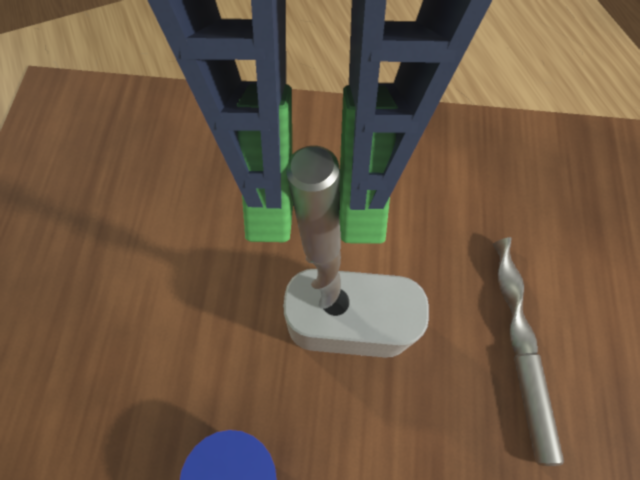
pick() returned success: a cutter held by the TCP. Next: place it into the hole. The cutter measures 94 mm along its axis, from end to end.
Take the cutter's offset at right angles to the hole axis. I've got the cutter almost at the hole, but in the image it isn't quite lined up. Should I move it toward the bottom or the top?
bottom
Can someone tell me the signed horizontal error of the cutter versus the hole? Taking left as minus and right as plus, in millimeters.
-2.8 mm
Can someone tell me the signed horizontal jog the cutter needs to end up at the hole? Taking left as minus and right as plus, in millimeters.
+2.8 mm
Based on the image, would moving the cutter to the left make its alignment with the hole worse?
Yes
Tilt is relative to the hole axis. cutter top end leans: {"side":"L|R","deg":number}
{"side":"L","deg":4}
